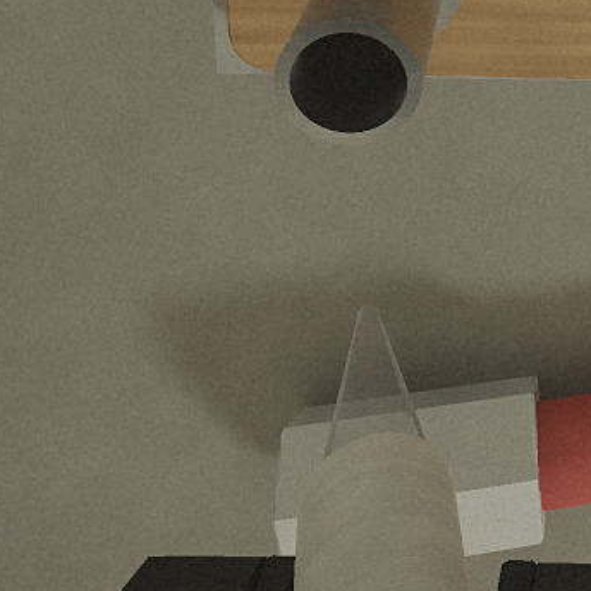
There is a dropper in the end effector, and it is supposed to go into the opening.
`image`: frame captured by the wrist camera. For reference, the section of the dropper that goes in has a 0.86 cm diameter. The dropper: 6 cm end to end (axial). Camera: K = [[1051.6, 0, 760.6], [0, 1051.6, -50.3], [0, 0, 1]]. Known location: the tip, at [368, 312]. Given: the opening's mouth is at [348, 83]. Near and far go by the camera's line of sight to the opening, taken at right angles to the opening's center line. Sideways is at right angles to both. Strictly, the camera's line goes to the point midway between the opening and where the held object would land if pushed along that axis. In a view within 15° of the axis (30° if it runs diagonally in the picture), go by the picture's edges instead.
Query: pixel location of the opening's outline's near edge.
[362, 34]

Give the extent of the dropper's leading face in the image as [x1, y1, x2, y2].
[358, 304, 377, 320]

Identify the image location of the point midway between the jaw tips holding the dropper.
[405, 582]

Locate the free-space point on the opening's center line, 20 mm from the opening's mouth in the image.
[305, 202]

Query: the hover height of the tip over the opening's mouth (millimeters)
6.7

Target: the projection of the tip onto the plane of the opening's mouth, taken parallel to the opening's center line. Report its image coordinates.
[378, 268]

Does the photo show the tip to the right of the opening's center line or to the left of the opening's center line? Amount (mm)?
7.4 mm right

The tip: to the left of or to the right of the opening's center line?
right

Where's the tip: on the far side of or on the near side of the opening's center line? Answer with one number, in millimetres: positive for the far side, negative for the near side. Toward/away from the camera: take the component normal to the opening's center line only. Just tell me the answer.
19.5

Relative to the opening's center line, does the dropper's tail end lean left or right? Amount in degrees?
7.4 deg right

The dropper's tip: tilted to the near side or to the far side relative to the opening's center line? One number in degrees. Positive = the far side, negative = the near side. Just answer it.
9.9

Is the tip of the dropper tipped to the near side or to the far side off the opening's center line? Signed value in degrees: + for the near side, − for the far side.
-9.9
